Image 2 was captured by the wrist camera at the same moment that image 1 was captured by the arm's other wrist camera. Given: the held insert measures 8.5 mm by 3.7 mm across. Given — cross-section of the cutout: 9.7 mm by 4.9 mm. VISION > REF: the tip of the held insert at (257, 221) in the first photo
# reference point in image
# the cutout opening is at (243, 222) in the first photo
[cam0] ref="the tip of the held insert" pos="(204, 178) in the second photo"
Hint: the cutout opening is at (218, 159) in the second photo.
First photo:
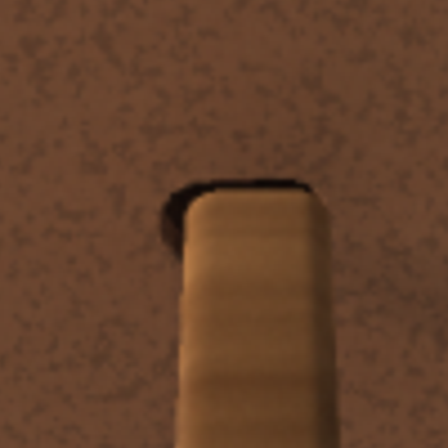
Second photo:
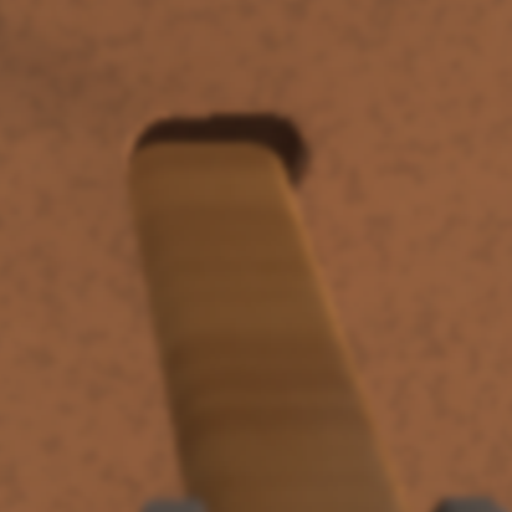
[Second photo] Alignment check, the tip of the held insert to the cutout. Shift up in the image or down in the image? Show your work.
Tip at (204, 178), cutout at (218, 159)
Gap along the axis ≈ 1.4 mm
Pushed straight in, it lands at (202, 172)
Its miss has a component of 12.5 px down in the image
Scale that way ≈ 18.18 px/mm
Offset = 12.5 / 18.18 = 0.7 mm
=> Up
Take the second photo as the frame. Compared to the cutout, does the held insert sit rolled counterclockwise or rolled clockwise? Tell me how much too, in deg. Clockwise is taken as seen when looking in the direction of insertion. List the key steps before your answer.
Across its tip, its midline runs from (126, 178) to (282, 178)
Matched to the cutout, that would run from (126, 182) to (282, 174)
So it's rolled about 3° clockwise
=> 3 deg clockwise
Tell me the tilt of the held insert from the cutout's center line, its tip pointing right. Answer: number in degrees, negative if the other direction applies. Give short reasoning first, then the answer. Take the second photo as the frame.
Tip at (204, 178)
50 mm back along its center line: (284, 466)
If it were straight, that would be at (284, 466)
The difference has a component of 0.0 px left
At about 24.86 px/mm, that's 0.0 / 24.86 = 0.0 mm
Its back end leans asin(0.0 / 50) = 0° that way
=> 0
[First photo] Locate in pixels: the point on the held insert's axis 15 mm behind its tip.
(258, 337)
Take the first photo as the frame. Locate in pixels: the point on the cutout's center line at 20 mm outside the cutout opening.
(242, 379)
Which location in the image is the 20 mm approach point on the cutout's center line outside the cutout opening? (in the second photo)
(246, 252)
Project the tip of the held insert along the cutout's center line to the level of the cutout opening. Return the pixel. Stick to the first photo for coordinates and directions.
(257, 211)
